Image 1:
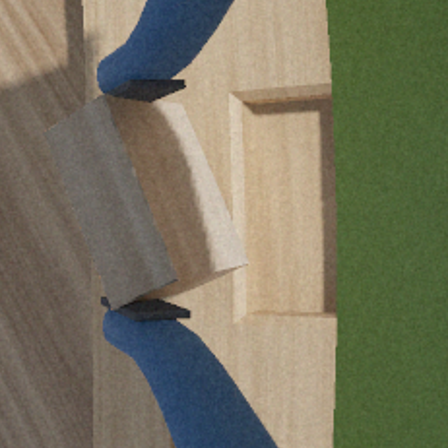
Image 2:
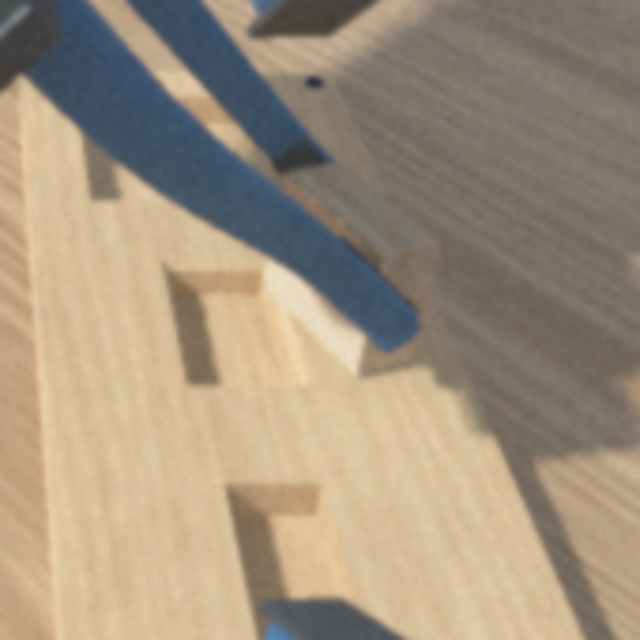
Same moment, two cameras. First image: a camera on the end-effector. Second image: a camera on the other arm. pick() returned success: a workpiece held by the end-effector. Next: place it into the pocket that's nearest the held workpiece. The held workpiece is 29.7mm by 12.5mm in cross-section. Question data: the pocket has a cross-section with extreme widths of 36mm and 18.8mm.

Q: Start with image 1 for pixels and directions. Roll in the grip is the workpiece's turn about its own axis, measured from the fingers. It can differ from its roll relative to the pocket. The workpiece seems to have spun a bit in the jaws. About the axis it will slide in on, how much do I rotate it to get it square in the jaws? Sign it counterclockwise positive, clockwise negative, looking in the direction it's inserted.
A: -23°
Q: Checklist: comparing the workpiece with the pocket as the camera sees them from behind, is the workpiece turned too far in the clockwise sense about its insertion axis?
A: No
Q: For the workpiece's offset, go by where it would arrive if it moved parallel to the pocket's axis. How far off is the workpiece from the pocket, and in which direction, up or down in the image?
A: 2.2 mm up
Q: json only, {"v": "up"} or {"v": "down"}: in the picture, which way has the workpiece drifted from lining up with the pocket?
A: {"v": "up"}
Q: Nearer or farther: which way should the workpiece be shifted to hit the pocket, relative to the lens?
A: Nearer
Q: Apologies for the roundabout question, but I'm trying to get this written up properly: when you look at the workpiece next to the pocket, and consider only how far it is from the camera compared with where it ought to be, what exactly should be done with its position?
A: Move it closer to the camera
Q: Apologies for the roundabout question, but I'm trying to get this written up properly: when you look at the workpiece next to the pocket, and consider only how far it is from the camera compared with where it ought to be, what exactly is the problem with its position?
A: It's too far from the camera
